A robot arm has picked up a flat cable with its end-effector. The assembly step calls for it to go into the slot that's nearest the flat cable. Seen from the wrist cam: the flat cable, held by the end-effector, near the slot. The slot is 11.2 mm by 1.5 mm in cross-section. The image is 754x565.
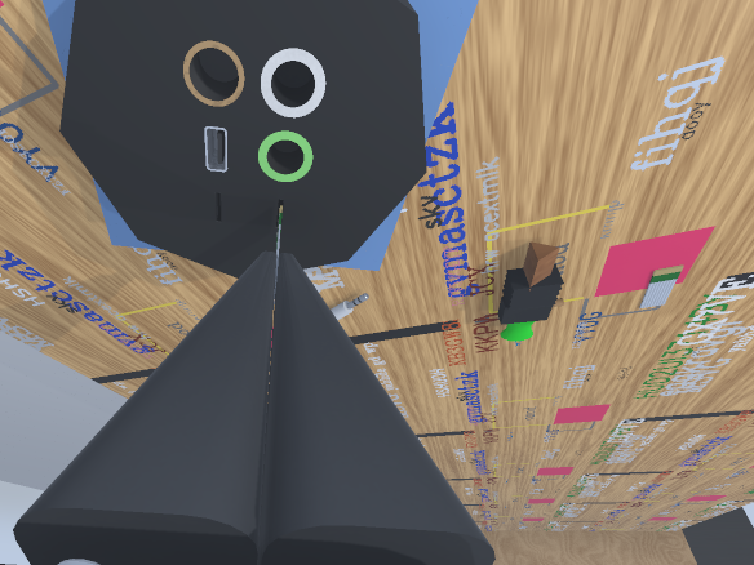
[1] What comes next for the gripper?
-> It's lined up and straight, so slide it straight in.
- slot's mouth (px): x=279, y=214
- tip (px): x=279, y=218
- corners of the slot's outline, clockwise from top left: x=278, y=200, x=283, y=200, x=280, y=227, x=276, y=227
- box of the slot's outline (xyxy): [276, 200, 283, 227]
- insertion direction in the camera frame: [0.03, -0.74, 0.68]
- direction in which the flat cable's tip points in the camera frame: [0.03, -0.74, 0.68]
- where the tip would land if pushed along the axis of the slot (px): x=280, y=214
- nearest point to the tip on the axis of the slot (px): x=279, y=218
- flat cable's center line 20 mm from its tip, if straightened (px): x=276, y=258
